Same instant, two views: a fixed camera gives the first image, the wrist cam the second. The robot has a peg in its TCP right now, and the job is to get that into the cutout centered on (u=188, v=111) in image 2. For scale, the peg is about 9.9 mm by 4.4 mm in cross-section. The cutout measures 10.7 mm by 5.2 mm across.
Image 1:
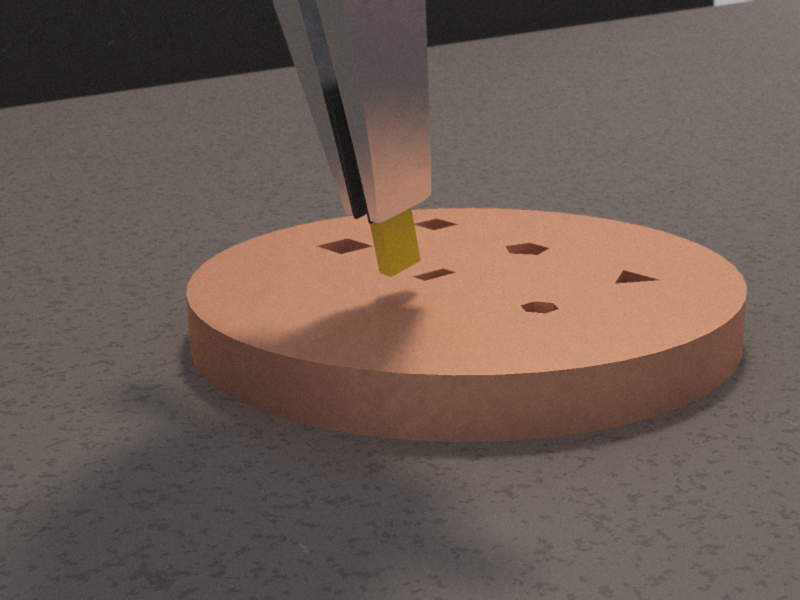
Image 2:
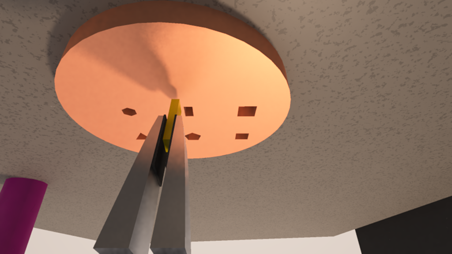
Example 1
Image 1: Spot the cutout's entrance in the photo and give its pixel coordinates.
(434,274)
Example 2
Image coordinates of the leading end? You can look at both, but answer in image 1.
(400,266)
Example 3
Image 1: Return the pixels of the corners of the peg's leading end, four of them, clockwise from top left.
(379,273), (409,256), (420,260), (391,277)
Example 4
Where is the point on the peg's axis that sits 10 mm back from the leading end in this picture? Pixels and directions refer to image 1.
(393,230)
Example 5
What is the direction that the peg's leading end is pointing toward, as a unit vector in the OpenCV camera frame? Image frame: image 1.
[0.17, 0.87, 0.46]
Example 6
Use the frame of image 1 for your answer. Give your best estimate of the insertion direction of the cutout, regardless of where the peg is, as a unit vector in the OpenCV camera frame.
[0.02, 0.95, 0.31]
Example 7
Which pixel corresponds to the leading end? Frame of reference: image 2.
(176,105)
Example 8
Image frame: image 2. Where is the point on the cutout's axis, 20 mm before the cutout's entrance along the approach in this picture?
(187,139)
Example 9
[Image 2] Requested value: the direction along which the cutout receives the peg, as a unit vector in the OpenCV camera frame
[-0.03, -0.86, 0.50]
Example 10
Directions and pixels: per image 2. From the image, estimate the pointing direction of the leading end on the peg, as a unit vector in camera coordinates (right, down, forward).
[-0.01, -0.73, 0.69]
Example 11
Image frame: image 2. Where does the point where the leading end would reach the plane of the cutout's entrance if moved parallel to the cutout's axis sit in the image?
(177,96)
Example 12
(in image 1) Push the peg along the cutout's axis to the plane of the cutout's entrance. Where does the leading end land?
(400,291)
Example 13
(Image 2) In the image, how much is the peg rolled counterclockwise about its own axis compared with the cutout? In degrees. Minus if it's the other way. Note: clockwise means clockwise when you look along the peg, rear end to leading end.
1
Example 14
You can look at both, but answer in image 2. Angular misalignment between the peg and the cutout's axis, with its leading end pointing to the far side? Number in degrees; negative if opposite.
13
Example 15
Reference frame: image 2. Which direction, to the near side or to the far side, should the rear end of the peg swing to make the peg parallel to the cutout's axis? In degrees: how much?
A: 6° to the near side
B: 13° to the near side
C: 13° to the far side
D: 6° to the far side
C
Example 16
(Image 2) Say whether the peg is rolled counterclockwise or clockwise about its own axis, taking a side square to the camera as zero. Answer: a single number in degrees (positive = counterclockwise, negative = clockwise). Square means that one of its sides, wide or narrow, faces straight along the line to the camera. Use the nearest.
15
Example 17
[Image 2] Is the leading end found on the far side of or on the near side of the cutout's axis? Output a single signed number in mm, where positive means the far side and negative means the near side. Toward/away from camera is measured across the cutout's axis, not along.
-15
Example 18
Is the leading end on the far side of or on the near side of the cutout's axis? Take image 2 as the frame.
Near side
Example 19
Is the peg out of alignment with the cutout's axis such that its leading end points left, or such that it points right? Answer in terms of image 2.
Right
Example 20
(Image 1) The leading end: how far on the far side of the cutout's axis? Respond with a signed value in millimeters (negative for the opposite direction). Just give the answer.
-14
